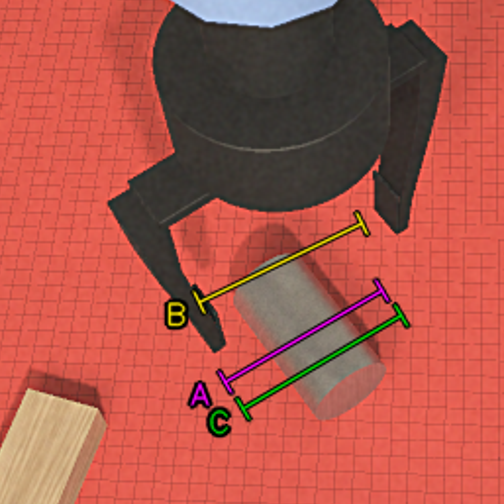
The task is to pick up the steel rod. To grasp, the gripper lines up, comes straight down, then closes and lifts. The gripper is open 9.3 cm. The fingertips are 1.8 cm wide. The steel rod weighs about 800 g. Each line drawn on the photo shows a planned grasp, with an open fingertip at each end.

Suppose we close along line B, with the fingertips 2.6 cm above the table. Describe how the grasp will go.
It slips out of the fingers as they lift.
